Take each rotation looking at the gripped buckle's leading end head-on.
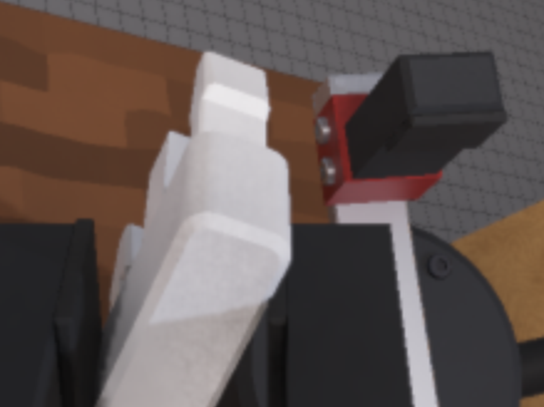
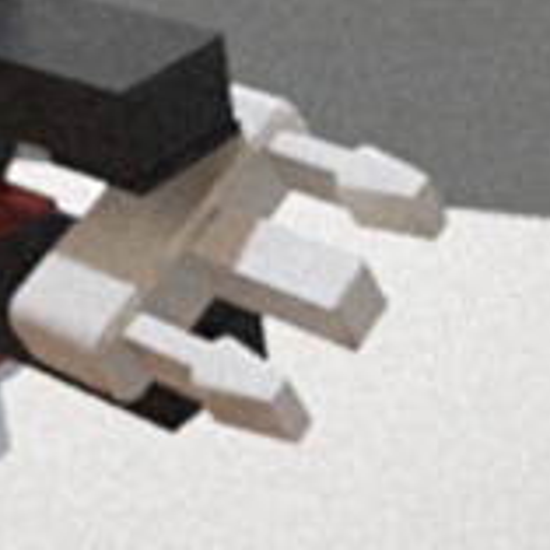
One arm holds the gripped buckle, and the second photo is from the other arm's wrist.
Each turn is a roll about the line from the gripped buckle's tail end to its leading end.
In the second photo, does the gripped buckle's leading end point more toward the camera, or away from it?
Toward

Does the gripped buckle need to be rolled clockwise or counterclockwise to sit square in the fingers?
Clockwise

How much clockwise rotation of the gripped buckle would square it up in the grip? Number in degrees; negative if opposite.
22.7
